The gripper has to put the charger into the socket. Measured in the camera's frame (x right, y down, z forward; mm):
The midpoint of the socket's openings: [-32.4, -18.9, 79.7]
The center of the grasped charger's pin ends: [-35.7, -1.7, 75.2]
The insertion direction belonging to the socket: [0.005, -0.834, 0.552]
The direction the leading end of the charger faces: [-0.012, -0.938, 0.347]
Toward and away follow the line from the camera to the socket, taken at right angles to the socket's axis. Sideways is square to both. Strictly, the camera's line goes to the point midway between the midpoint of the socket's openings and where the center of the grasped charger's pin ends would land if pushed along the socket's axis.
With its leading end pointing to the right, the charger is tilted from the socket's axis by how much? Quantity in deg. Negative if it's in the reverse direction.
-7.5
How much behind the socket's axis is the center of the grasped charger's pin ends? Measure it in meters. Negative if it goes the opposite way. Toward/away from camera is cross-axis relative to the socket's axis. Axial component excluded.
0.007
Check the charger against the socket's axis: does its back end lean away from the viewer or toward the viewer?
away
